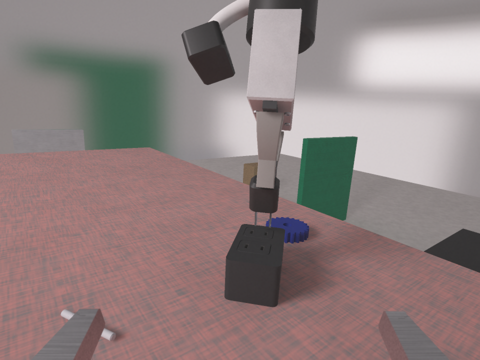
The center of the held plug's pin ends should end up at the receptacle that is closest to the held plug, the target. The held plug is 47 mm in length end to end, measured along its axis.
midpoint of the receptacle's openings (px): (258, 232)
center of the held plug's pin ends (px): (262, 224)

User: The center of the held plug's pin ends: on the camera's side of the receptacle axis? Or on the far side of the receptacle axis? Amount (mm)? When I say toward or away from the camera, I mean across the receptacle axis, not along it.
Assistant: camera's side, 0.4 mm

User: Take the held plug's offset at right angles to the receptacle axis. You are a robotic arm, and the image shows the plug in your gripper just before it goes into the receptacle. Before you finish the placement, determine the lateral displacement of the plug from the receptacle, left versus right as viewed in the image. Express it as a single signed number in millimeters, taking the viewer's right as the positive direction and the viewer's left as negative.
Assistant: +3.1 mm

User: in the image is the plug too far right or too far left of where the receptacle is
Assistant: too far right

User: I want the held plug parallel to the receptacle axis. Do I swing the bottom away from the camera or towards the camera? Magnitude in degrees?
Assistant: towards, 18°
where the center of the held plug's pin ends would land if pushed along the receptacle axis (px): (262, 233)

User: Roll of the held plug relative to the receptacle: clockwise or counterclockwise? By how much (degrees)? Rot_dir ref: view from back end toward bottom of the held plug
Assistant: Unclear from this view: somewhere between 15° clockwise and 15° counterclockwise. A closer look or another angle would help.
